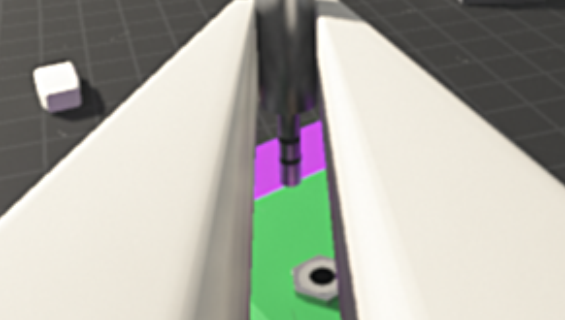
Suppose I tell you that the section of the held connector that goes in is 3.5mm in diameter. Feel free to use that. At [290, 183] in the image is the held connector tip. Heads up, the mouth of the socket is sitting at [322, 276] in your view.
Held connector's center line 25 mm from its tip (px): [286, 32]
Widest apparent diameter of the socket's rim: 27 px
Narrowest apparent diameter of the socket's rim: 19 px
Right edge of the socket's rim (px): [336, 275]
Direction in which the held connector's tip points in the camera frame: [0.03, 0.95, 0.31]
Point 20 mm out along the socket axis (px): [318, 165]
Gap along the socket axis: 14.1 mm
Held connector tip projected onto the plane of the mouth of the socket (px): [294, 258]

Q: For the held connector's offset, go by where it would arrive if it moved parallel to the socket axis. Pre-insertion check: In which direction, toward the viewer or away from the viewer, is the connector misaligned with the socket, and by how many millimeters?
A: Away from the viewer, 4.3 mm

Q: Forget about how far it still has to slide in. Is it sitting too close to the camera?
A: No

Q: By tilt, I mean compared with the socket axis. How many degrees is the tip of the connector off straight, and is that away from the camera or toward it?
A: 3°, toward the camera

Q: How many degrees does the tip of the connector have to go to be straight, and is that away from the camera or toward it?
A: 3°, away from the camera
